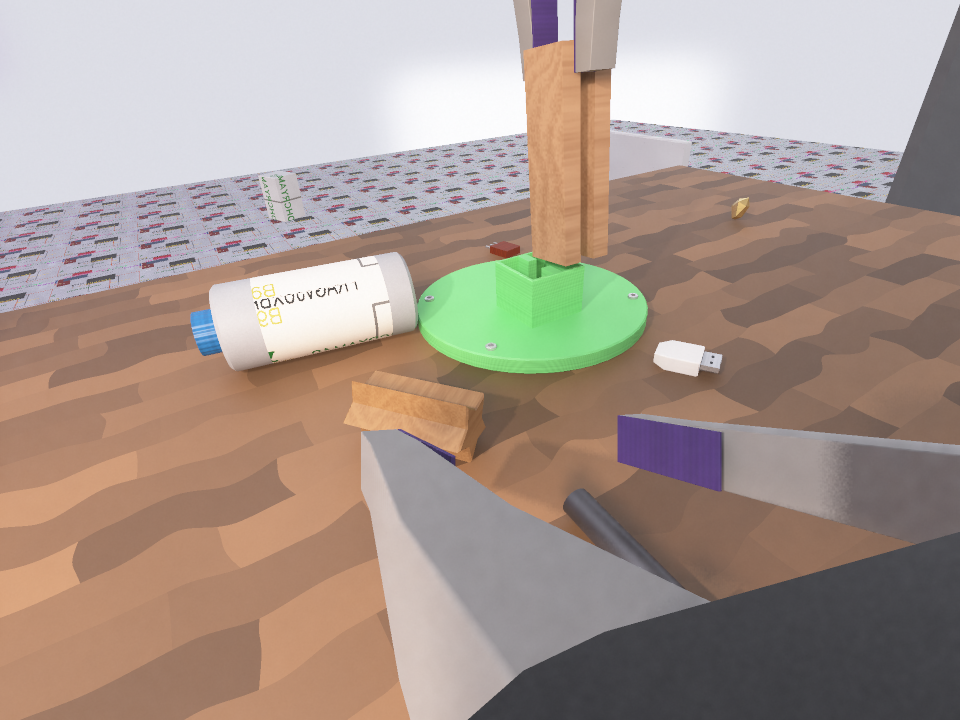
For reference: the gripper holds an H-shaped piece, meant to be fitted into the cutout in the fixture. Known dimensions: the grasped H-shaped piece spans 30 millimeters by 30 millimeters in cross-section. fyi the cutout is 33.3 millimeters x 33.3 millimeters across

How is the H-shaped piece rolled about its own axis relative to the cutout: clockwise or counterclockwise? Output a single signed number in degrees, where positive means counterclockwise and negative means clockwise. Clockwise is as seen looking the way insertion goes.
0

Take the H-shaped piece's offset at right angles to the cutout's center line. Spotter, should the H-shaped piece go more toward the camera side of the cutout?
Yes

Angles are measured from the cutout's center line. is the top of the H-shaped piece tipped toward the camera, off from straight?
no

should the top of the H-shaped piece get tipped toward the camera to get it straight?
yes

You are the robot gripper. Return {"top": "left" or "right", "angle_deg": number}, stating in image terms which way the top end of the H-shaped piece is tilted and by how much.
{"top": "left", "angle_deg": 3}

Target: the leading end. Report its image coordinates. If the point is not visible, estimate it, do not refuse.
(569, 255)

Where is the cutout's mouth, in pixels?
(539, 263)

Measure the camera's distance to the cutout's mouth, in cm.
29.8 cm

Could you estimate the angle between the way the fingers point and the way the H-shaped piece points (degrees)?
0 deg

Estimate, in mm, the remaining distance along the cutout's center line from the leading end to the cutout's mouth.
3.9 mm

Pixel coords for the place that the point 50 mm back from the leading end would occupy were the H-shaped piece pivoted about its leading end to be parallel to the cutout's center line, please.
(574, 164)

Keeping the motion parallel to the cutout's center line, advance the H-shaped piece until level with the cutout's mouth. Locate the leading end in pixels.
(569, 261)
